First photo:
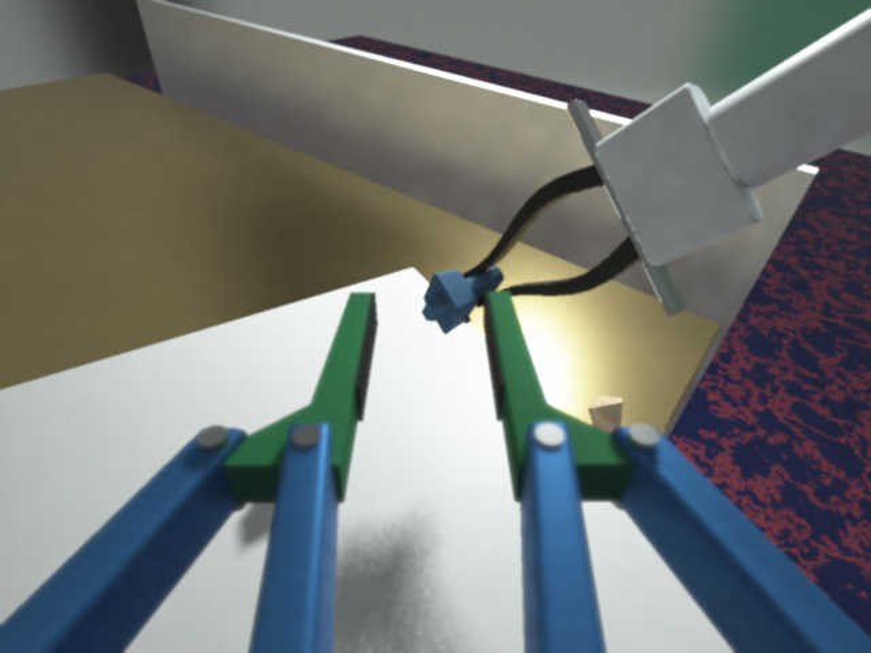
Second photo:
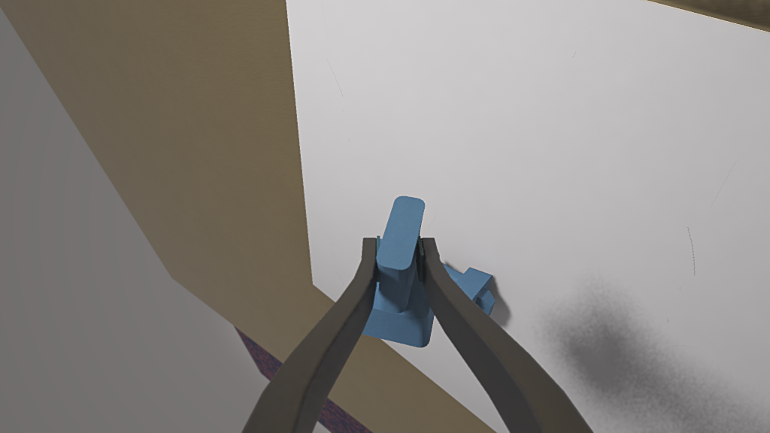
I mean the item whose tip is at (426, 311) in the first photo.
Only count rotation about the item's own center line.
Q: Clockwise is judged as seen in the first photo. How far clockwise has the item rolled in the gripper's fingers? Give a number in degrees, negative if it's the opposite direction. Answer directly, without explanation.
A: -14
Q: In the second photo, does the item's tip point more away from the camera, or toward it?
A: away
